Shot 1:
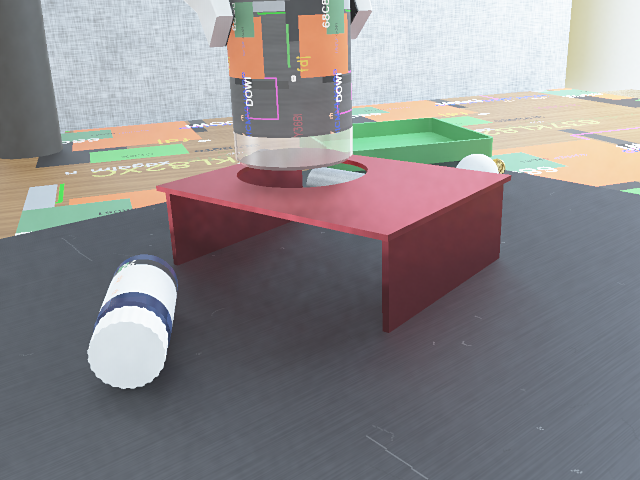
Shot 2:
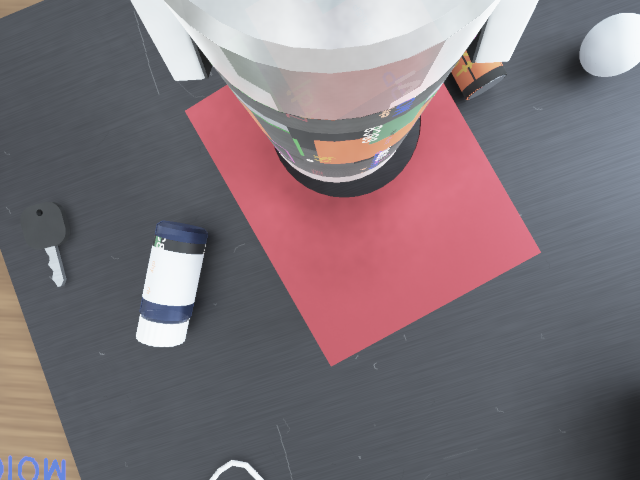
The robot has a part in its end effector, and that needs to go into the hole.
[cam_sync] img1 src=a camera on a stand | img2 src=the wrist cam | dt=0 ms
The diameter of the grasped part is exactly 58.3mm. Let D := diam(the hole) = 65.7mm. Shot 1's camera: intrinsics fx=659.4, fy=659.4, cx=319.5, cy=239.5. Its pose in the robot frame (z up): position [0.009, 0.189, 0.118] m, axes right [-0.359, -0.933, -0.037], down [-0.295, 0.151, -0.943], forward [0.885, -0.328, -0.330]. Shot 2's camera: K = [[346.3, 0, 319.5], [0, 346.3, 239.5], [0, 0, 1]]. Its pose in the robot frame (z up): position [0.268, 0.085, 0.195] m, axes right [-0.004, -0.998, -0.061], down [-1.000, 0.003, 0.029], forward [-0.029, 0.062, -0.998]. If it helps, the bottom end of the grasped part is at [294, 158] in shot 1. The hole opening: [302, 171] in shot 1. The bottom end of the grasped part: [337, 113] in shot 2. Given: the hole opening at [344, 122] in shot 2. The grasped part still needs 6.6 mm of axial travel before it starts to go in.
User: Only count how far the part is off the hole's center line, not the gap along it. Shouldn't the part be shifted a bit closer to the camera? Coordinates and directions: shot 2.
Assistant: Yes
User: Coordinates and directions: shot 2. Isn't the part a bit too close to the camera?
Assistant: No
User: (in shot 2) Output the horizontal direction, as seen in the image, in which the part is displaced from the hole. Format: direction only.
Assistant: left
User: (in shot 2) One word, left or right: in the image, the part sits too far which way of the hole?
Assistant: left
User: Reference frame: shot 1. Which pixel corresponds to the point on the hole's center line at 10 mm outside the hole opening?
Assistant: [301, 151]
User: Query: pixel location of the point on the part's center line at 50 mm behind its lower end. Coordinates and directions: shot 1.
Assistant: [289, 54]
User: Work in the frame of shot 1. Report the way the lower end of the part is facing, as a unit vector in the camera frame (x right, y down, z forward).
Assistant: [0.03, 0.95, 0.32]
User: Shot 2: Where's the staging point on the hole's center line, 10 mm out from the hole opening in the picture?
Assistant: [345, 114]
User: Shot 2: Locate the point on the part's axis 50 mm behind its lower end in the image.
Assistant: [335, 51]
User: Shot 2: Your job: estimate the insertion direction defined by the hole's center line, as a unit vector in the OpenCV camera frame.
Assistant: [0.06, -0.03, 1.00]
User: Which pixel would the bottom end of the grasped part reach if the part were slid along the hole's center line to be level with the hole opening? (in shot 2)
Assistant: [337, 118]
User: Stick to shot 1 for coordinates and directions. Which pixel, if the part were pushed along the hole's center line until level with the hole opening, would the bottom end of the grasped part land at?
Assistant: [295, 171]
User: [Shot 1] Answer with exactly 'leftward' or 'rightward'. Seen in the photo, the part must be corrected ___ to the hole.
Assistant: rightward
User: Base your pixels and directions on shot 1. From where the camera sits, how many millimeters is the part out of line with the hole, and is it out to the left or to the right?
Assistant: 3.6 mm, to the left
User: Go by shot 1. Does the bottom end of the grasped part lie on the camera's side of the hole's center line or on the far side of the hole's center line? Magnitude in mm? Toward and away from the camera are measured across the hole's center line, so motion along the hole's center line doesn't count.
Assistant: Far side, 0.7 mm
